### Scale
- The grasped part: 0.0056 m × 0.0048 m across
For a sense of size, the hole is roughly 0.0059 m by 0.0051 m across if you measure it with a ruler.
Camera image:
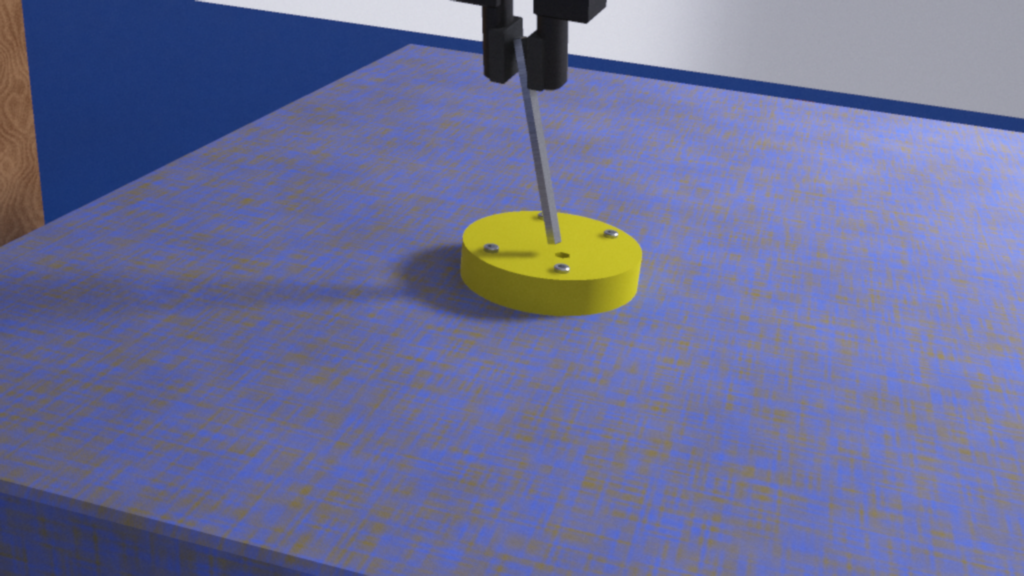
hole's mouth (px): (562, 255)
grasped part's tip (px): (554, 242)
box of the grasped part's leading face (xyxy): [547, 240, 561, 244]
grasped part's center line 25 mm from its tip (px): (542, 173)
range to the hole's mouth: 37.7 cm
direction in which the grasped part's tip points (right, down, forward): [0.17, 0.94, 0.28]
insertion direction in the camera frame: [-0.08, 0.91, 0.41]
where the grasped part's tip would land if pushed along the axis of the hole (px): (553, 253)
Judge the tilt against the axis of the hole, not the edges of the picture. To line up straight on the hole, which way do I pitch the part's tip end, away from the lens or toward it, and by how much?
Away from the lens, 7°
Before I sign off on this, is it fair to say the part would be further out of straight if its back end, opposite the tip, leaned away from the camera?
Yes
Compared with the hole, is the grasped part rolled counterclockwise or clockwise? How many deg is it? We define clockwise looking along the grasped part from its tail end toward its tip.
Unclear from this view: probably between 16° clockwise and 14° counterclockwise. I'd look again from closer, or from another side.
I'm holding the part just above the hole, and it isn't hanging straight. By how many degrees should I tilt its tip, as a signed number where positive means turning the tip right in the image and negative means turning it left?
-15°
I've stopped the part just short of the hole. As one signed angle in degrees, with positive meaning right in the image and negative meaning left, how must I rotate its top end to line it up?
15°
